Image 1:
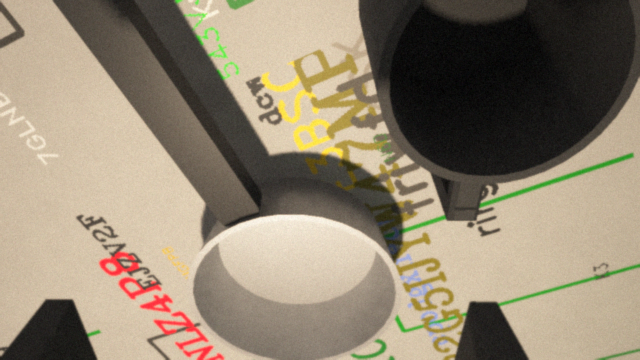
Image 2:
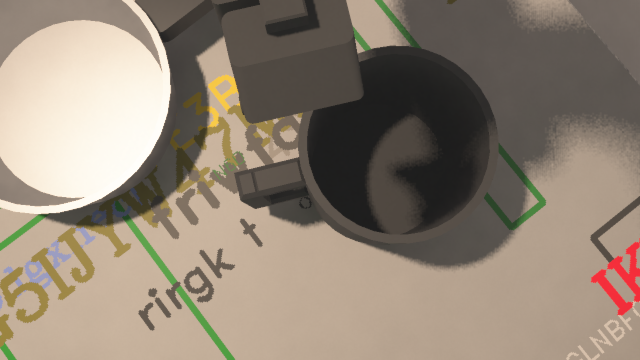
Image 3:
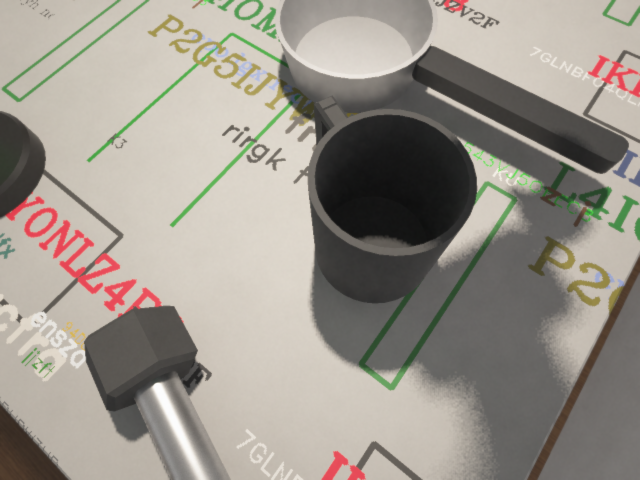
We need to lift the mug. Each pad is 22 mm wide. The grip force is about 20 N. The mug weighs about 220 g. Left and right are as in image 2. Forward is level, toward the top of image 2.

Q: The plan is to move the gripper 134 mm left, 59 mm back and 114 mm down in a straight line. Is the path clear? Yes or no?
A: Yes
